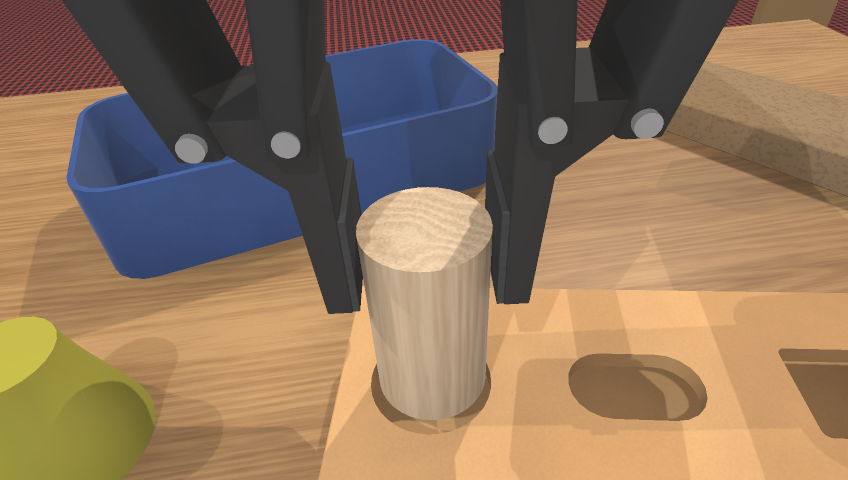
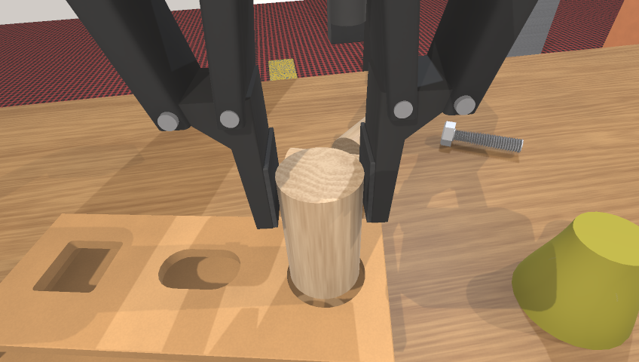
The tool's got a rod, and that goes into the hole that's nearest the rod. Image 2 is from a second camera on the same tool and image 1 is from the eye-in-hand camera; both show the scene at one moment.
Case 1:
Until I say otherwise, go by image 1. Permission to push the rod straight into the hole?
Yes. It's lined up and straight, so push it straight in.
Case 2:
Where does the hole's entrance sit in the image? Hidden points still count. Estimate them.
(430, 379)
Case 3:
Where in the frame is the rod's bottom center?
(432, 372)
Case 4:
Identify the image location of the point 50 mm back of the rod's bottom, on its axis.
(424, 229)
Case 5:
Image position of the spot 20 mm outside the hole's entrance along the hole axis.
(428, 331)
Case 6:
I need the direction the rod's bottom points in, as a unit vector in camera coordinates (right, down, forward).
[0.04, 0.77, 0.64]
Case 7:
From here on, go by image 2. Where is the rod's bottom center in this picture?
(324, 267)
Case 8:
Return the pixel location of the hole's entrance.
(325, 271)
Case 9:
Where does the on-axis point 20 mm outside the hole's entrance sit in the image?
(324, 240)
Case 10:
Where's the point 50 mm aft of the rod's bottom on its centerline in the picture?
(319, 175)
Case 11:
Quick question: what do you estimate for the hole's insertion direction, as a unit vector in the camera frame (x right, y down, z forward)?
[0.04, 0.77, 0.64]
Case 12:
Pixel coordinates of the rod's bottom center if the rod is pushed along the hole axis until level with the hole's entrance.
(324, 272)
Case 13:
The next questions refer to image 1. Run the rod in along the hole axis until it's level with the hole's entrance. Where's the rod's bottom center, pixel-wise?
(432, 379)
